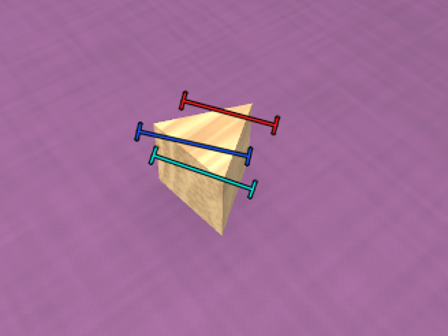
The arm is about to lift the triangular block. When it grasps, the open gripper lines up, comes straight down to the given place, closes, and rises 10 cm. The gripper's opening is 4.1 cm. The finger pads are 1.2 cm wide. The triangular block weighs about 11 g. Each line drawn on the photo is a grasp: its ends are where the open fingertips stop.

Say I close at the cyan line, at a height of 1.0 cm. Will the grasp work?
Yes.
